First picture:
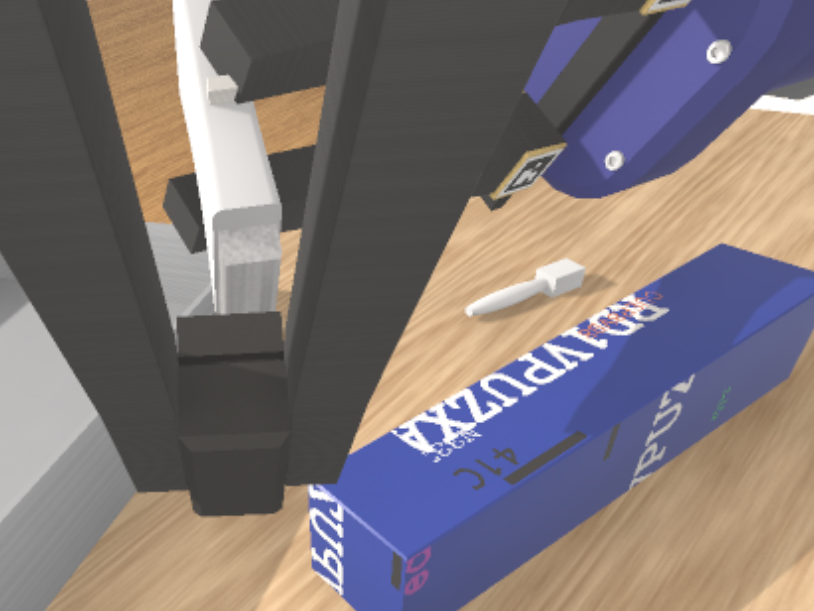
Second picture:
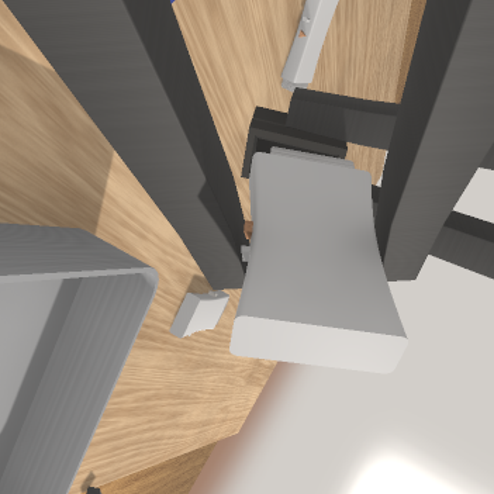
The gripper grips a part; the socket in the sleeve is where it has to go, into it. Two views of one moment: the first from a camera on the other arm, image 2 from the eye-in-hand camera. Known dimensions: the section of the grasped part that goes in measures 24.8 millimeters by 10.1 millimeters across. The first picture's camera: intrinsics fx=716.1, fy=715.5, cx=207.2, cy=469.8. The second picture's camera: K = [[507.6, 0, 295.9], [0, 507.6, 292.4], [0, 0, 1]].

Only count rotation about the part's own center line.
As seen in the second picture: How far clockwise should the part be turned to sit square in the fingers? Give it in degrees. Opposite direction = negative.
-15
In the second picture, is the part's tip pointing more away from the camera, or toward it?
away
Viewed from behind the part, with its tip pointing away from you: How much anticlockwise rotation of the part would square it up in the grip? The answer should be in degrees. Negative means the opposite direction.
+15
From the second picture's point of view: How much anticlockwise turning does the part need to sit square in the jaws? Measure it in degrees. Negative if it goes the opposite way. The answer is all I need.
+15
